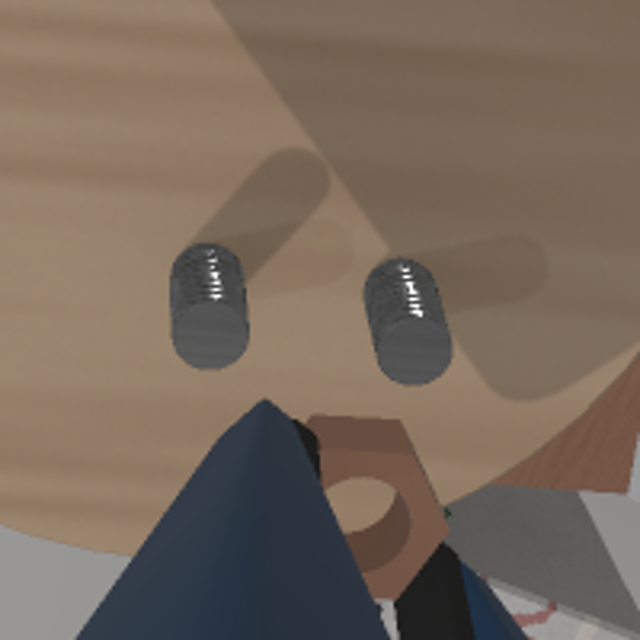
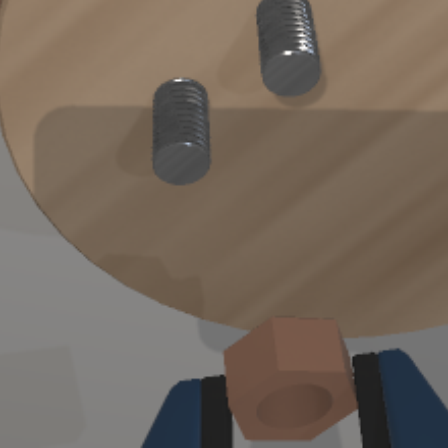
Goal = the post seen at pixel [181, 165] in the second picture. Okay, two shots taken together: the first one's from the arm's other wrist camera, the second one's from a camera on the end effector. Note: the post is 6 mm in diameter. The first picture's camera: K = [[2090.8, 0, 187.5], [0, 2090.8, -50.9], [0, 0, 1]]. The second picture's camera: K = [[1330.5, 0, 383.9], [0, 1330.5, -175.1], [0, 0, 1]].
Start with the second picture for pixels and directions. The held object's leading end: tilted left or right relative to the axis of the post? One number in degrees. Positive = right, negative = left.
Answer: -3
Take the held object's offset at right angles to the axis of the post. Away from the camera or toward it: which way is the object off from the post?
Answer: toward
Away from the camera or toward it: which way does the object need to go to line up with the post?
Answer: away
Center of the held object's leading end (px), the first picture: (347, 486)
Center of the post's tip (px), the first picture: (415, 352)
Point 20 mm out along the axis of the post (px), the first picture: (452, 502)
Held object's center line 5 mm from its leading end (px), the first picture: (358, 524)
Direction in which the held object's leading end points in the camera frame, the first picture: [-0.07, -0.21, 0.98]
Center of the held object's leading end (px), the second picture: (287, 350)
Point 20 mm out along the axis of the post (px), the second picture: (183, 327)
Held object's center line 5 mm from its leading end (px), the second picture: (294, 405)
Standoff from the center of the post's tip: 25.6 mm
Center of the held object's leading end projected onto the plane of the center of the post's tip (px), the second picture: (267, 139)
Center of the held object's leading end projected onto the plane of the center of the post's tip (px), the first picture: (314, 295)
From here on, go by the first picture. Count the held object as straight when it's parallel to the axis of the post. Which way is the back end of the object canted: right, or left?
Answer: It's canted right.
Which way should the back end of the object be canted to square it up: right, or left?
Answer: It should be canted left.
